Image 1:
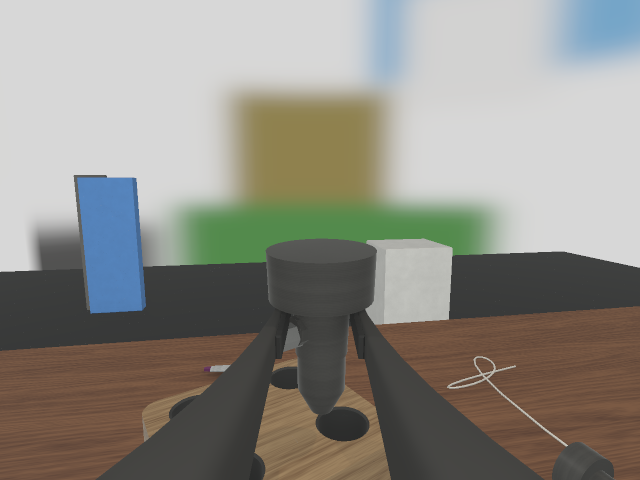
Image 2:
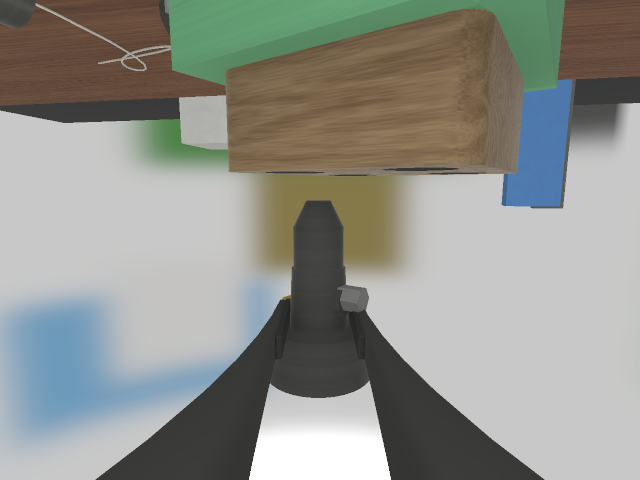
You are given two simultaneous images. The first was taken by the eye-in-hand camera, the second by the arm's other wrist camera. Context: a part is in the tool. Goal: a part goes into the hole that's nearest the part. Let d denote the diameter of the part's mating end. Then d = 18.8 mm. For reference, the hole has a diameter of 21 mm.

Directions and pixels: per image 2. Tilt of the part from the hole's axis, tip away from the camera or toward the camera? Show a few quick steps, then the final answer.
Tip at (318, 200)
50 mm back along its center line: (318, 331)
If it were straight, that would be at (318, 329)
The difference has a component of 2.4 px toward the camera
At about 1.02 px/mm, that's 2.4 / 1.02 = 2.4 mm
Its rear end leans asin(2.4 / 50) = 3° that way, so its tip points away from the camera
Answer: Away
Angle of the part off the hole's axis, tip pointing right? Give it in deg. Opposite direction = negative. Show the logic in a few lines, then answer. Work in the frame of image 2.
Tip at (318, 200)
50 mm back along its center line: (318, 331)
If it were straight, that would be at (318, 329)
The difference has a component of 0.1 px right
At about 2.58 px/mm, that's 0.1 / 2.58 = 0.0 mm
Its rear end leans asin(0.0 / 50) = 0° that way
Answer: 0
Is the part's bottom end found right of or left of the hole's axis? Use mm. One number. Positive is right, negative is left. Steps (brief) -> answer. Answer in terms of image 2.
Tip at (318, 200), hole at (294, 172)
Gap along the axis ≈ 10.3 mm
Pushed straight in, it lands at (318, 172)
Its miss has a component of 23.4 px right
Scale that way ≈ 2.68 px/mm
Offset = 23.4 / 2.68 = 8.7 mm
Answer: 8.7
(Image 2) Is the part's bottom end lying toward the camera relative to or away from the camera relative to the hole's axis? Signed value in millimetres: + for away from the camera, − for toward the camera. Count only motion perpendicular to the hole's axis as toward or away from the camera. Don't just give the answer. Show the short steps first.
Image 2: tip at (318, 200), hole at (294, 172)
Image 1: tip at (321, 407), hole at (342, 422)
Let g be the gap along the axis, d the offset away from image 2's camera, and s the offset to the right in image 2
s ≈ 8.7 mm
In image 2 it looks 10.1 mm out along the axis: 1.0 g + 0.03 d = 10.1
In image 1 it looks 5.2 mm out along the axis: 0.82 g + 0.58 d - 0.02 s = 5.2
Solving: g = 10.3 mm, d = -5.2 mm
Answer: -5.2
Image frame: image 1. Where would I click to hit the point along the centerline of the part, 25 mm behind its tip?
(321, 350)
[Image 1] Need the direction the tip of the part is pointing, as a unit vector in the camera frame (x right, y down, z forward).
[0.00, 0.98, 0.19]
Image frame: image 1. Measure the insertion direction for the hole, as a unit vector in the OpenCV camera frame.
[0.00, 0.99, 0.15]
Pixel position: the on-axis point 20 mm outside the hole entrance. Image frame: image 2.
(295, 224)
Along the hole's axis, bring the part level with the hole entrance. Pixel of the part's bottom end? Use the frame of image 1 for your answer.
(321, 430)
